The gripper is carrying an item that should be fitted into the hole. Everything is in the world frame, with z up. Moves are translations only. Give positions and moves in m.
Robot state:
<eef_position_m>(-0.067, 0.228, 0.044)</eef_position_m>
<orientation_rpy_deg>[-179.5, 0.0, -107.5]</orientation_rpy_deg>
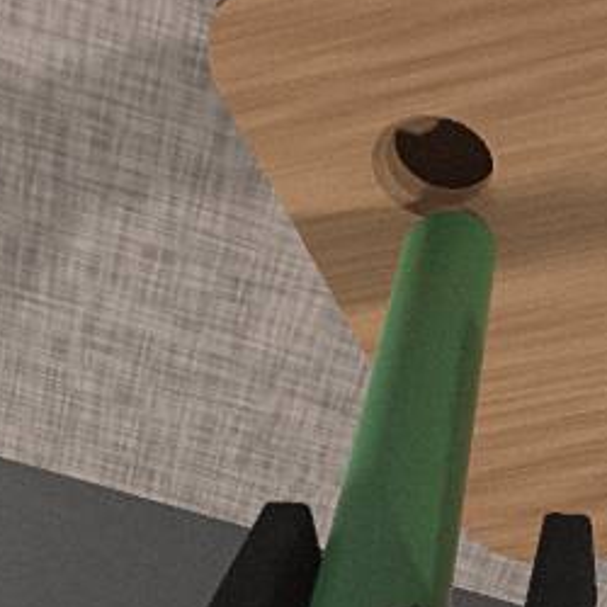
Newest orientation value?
[-179.5, 0.0, -107.5]
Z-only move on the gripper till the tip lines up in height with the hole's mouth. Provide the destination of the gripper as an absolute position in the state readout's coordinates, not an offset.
(-0.067, 0.228, 0.043)
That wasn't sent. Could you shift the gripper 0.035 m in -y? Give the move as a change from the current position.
(0.000, -0.035, 0.000)
